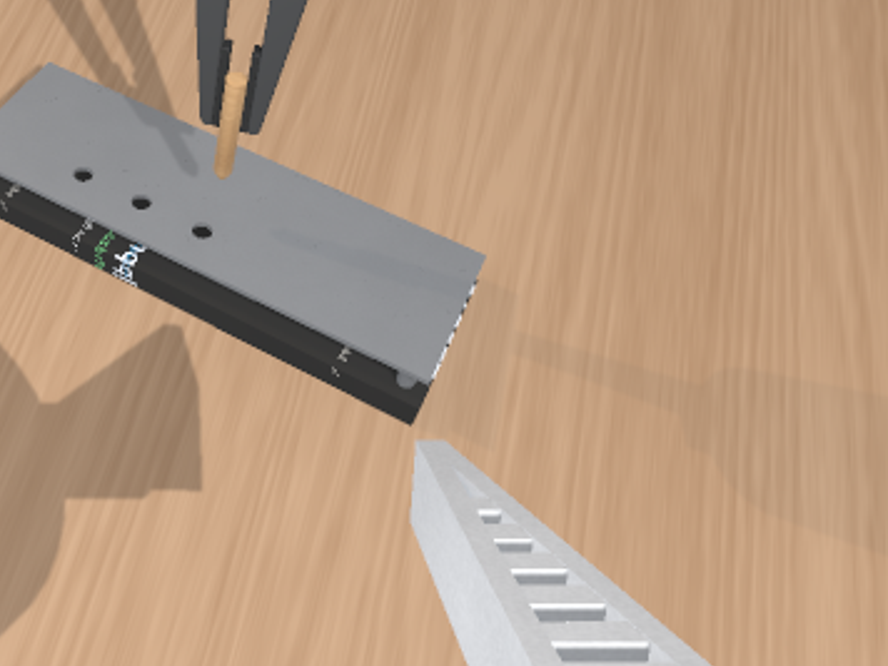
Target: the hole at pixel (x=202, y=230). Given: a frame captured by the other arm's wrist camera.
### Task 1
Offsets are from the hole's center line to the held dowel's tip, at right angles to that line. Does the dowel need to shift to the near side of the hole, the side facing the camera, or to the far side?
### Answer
near
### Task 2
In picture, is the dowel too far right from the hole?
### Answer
Yes
